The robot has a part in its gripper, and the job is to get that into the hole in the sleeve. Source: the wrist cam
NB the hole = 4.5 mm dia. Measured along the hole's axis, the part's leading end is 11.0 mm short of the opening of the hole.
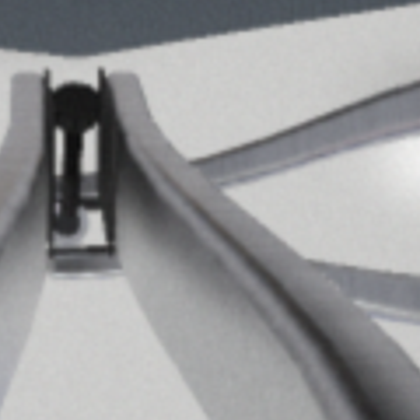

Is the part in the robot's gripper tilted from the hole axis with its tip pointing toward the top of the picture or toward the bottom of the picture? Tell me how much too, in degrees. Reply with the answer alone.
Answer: 35° down
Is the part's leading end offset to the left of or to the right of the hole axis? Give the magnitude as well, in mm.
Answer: 0 mm
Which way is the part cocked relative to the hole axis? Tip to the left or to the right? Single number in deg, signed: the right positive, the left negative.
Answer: -1
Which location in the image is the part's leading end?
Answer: [69, 211]
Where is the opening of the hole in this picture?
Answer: [67, 223]
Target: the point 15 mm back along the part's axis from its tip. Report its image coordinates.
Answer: [73, 143]
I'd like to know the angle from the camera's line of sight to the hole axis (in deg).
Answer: 4
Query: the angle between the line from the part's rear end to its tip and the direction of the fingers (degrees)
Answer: 66
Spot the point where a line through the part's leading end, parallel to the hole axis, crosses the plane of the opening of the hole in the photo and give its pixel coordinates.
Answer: [68, 216]
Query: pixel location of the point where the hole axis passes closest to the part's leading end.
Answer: [67, 218]
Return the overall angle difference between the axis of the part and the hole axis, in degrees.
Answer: 35
